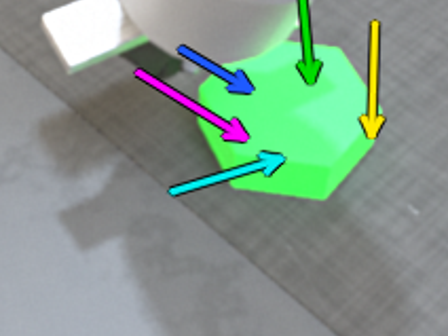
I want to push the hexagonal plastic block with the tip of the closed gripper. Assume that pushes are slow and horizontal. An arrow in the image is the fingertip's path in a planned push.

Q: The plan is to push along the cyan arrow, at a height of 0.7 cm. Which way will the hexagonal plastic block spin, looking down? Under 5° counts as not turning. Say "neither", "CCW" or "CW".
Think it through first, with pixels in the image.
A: The push goes from [172, 191] to [280, 159].
In the image, it goes mostly right.
The center of mass is at [286, 116].
The push's line passes below the center of mass.
Pushing right, below the center of mass, turns it counterclockwise.
Answer: CCW
